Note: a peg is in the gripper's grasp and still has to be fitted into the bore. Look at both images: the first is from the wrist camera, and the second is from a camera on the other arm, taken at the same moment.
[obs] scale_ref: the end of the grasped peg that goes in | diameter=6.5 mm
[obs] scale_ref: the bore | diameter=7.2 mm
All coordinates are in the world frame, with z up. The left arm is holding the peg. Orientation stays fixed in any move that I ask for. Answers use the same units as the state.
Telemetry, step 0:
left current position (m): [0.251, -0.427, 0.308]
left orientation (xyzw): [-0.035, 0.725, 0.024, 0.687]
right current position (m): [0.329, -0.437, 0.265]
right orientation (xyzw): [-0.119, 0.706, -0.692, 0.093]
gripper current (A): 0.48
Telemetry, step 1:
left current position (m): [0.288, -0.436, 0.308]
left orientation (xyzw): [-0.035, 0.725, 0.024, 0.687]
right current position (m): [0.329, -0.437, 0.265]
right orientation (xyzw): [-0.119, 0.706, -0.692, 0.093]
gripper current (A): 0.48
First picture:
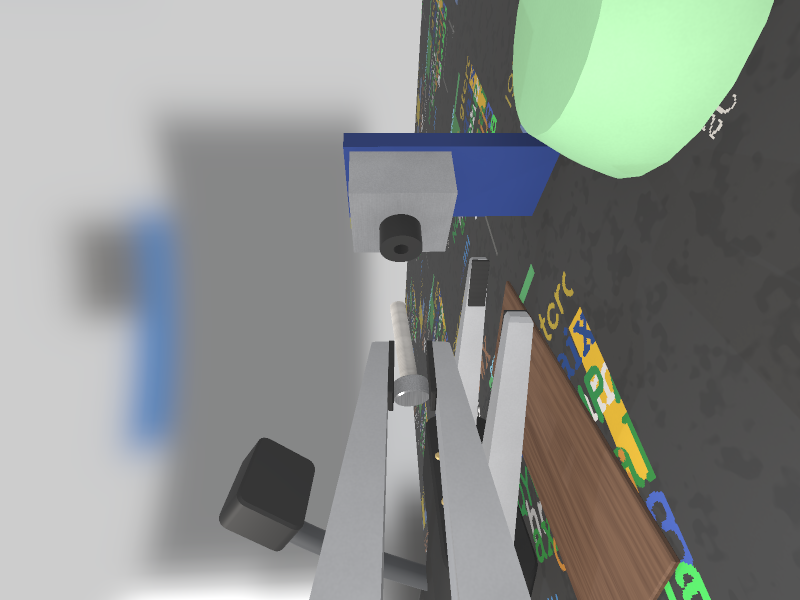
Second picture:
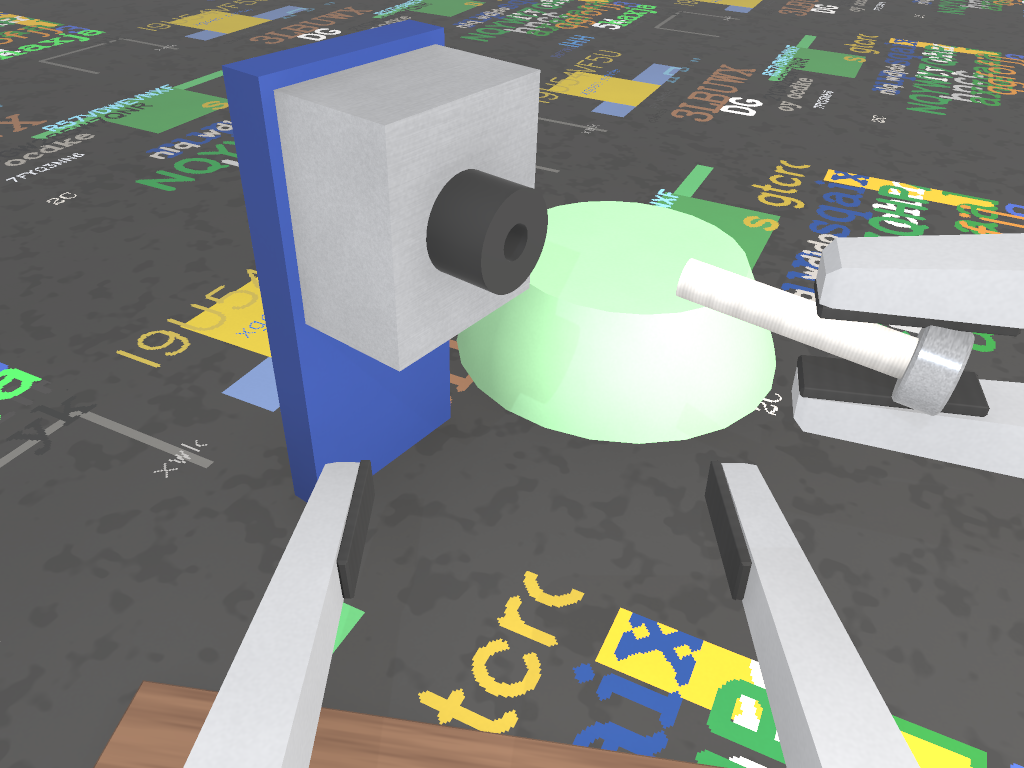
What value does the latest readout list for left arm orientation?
[-0.035, 0.725, 0.024, 0.687]

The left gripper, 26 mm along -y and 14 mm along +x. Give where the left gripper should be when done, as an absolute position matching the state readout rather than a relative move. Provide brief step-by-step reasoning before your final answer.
Now at [0.288, -0.436, 0.308]
Move by [0.014, -0.026, 0.000]
x: 0.288 + 0.014 = 0.302
y: -0.436 - 0.026 = -0.462
z: 0.308 + 0.000 = 0.308
So: [0.302, -0.462, 0.308]

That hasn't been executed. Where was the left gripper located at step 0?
[0.251, -0.427, 0.308]
